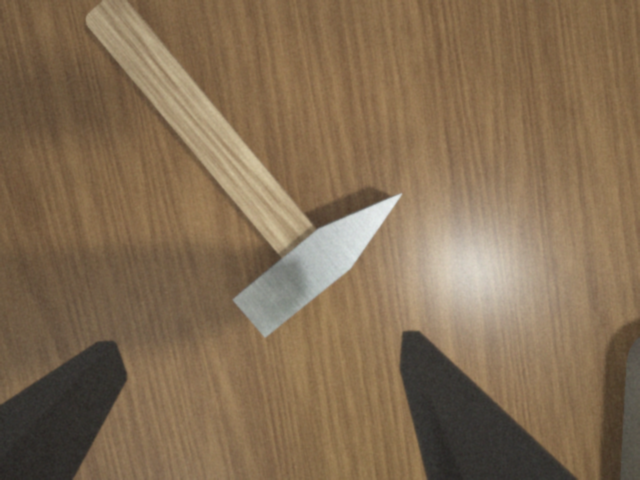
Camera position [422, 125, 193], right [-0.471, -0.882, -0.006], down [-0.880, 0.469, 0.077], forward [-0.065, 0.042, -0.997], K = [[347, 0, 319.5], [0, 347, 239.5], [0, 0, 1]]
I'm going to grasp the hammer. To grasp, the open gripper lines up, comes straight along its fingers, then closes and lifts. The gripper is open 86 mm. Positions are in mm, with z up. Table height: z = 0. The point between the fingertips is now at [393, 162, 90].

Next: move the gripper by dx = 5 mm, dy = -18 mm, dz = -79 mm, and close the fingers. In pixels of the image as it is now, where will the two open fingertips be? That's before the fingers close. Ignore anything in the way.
[231, 272] and [392, 266]

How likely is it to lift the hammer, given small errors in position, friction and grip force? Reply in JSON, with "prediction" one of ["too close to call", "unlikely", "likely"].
{"prediction": "likely"}
